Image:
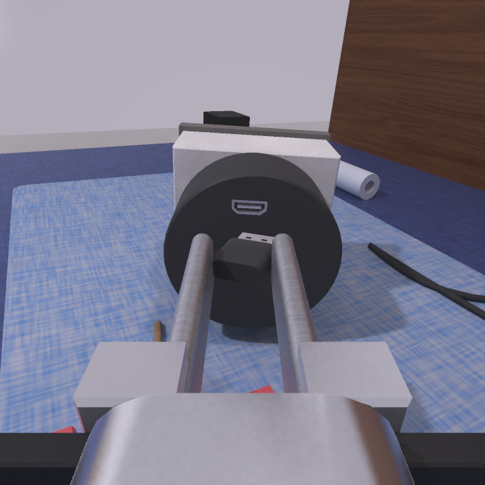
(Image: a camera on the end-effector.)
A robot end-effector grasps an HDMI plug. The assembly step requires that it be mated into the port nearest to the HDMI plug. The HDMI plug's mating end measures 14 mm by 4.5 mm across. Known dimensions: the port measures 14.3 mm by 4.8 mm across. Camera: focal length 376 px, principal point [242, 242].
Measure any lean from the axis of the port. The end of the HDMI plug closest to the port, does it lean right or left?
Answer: It leans right.
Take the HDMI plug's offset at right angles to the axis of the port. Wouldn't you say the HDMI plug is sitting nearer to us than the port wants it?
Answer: No
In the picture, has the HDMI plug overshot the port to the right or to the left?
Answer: It has overshot to the right.
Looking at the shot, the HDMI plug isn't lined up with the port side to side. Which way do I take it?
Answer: Left
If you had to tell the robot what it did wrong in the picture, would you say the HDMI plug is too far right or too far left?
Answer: I'd say it's too far right.
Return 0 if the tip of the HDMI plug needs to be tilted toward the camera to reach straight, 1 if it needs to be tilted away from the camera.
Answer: 0
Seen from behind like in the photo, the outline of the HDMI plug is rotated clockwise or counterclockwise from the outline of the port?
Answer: counterclockwise
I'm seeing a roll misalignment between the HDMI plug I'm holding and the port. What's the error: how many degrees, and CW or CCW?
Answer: 4° CCW
